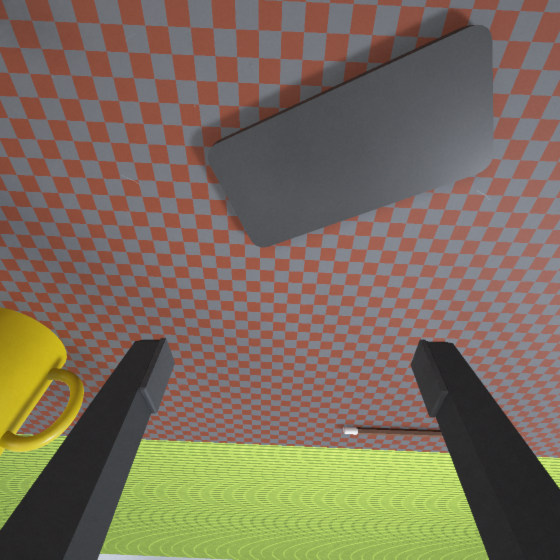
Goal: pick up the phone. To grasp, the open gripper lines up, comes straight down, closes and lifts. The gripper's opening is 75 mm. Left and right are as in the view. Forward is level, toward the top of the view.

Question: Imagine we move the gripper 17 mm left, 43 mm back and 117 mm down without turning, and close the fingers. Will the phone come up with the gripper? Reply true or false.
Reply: false

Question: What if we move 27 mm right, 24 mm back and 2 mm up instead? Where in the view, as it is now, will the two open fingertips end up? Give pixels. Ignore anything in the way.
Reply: (260, 402) and (477, 404)
